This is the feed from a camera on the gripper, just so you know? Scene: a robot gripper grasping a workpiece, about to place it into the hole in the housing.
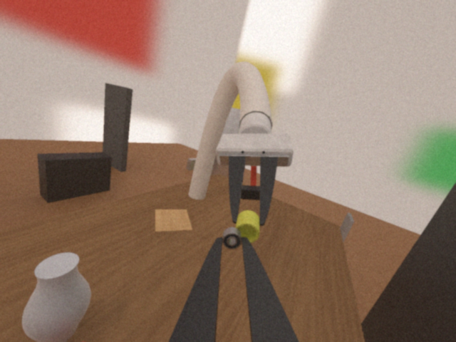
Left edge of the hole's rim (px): (237, 231)
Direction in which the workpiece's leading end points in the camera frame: [0.01, -0.25, 0.97]
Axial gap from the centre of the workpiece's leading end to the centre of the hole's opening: 4.6 mm

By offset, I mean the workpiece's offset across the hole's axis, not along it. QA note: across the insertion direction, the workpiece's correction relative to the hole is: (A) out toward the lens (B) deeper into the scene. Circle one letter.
A

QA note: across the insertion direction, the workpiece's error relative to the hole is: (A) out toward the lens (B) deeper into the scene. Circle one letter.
B
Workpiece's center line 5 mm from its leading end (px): (231, 238)
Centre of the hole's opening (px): (247, 233)
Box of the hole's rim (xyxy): [237, 225, 256, 241]
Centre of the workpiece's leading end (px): (231, 235)
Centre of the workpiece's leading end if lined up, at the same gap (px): (246, 236)
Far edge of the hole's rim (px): (245, 240)
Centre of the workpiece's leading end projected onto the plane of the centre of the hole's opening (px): (232, 232)
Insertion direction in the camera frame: [0.17, -0.34, 0.92]
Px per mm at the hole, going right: 1.0

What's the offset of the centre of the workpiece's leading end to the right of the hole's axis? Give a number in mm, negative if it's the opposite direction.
-14.7

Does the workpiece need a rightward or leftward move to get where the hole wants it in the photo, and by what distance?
Rightward, 14.7 mm
